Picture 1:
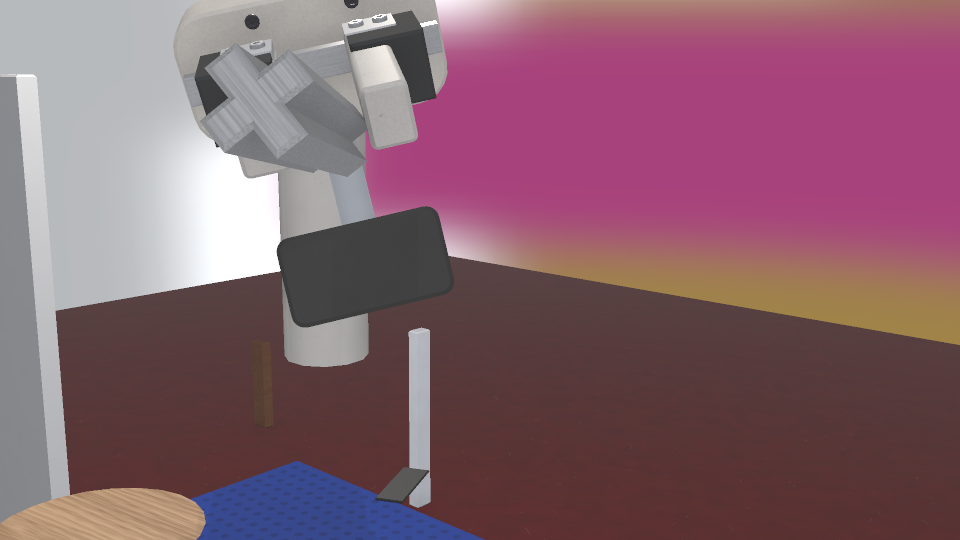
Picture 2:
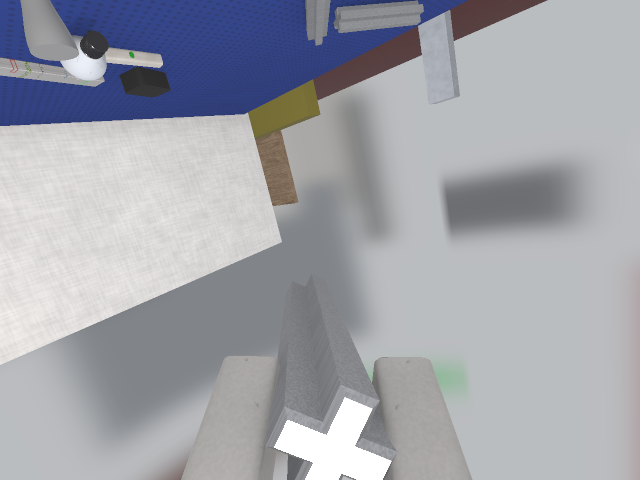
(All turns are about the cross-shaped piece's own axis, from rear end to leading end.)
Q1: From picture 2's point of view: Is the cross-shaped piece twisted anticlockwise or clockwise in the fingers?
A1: Clockwise
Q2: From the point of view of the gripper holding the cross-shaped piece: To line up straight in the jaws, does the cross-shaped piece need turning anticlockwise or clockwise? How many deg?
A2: Anticlockwise, 25°
